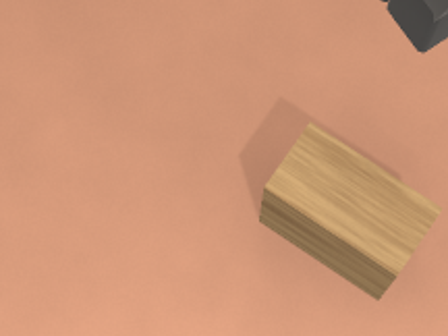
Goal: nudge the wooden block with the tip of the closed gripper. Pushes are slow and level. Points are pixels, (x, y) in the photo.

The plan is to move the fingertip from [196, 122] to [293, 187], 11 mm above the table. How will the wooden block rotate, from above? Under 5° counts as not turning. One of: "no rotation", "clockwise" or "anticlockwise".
no rotation
